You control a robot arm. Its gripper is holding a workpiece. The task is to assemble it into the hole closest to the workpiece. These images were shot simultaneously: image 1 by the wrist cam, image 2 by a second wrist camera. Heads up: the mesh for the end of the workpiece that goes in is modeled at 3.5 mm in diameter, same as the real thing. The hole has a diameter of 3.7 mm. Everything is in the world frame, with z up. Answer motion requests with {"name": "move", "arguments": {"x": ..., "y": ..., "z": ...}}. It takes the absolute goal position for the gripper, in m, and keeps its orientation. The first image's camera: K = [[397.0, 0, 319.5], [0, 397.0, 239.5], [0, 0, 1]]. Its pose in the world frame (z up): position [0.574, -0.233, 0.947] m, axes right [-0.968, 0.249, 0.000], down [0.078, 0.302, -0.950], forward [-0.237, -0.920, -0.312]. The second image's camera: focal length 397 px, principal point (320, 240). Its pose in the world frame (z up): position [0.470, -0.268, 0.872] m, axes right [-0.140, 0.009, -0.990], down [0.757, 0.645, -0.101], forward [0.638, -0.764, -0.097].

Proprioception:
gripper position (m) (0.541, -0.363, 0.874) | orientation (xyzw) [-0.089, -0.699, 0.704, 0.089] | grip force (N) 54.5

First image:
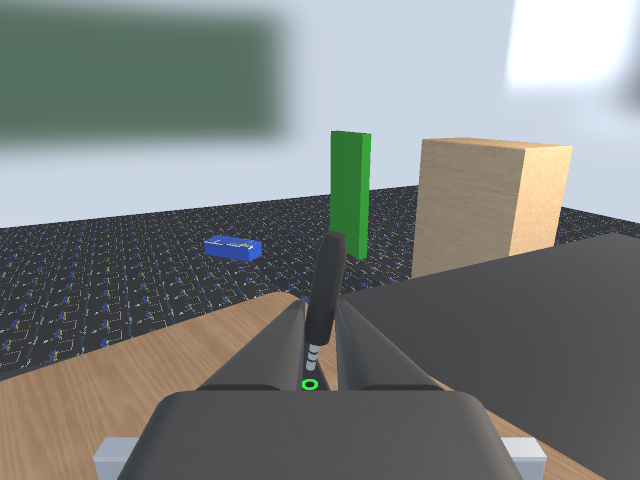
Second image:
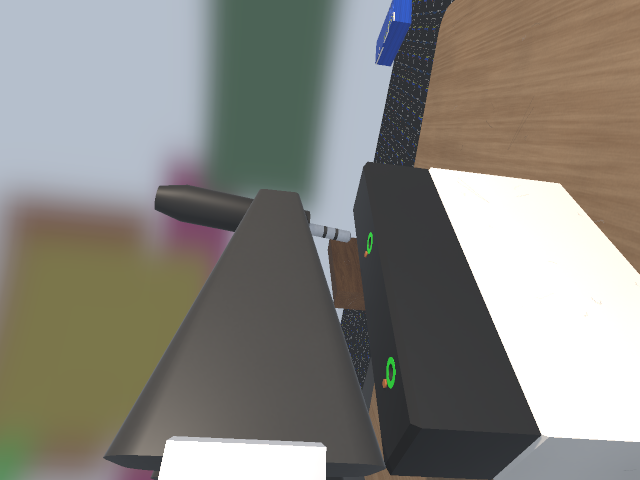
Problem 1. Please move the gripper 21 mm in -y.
{"name": "move", "arguments": {"x": 0.541, "y": -0.384, "z": 0.874}}
